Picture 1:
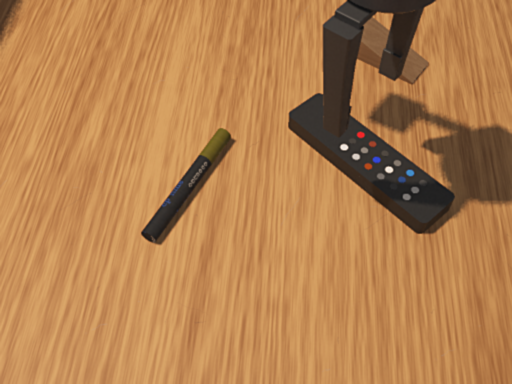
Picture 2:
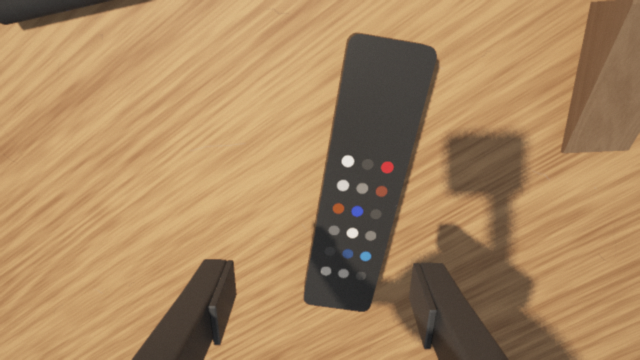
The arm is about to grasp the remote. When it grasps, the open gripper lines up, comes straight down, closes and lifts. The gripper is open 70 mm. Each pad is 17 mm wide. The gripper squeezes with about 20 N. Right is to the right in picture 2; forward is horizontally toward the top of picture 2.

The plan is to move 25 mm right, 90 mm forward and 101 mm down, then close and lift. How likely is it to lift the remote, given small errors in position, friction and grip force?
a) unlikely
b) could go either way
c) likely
a
